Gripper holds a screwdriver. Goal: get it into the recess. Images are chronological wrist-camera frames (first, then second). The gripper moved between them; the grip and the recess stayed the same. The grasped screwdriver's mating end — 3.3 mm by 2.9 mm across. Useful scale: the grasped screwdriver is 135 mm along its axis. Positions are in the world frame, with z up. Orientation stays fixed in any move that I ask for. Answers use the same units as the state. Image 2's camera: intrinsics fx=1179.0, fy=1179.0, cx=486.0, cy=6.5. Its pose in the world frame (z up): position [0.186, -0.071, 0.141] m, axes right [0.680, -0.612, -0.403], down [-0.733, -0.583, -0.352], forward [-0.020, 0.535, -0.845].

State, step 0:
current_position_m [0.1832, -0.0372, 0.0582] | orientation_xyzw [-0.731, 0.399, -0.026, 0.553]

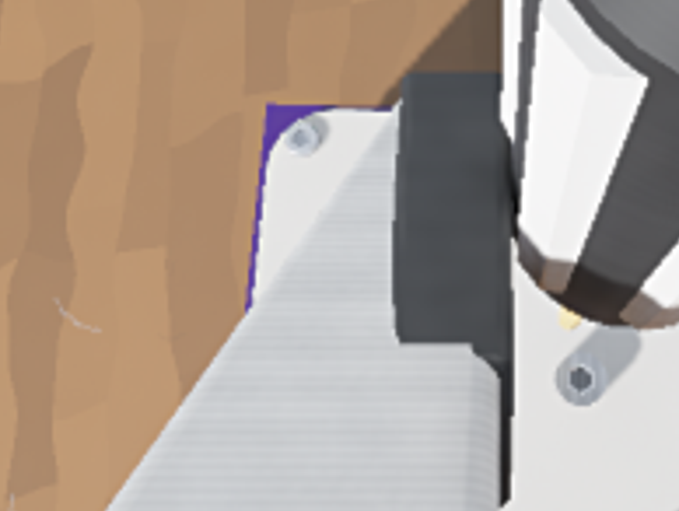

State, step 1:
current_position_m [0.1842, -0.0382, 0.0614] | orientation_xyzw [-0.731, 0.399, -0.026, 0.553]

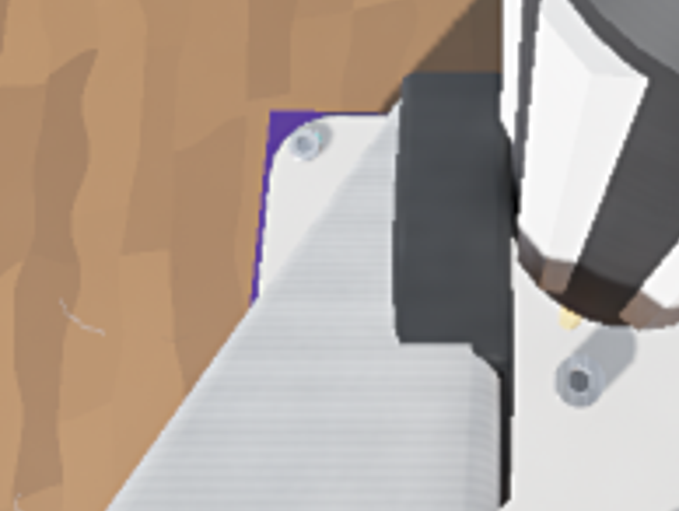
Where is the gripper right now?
[0.1842, -0.0382, 0.0614]
